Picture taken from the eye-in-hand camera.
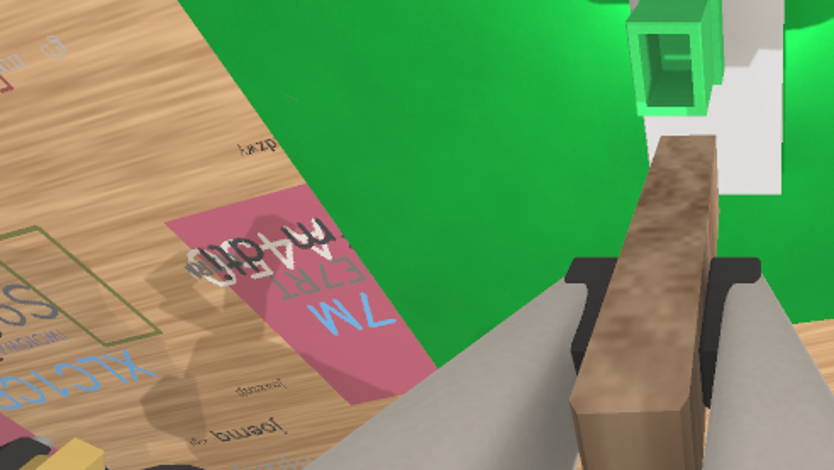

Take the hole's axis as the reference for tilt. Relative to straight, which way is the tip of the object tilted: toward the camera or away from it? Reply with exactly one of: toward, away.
away
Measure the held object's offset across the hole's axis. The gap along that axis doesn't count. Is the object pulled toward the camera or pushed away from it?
pushed
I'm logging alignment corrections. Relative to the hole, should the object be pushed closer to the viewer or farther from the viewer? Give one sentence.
It should be pushed closer to the viewer.
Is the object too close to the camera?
No.
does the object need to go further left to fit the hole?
yes
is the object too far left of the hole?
no
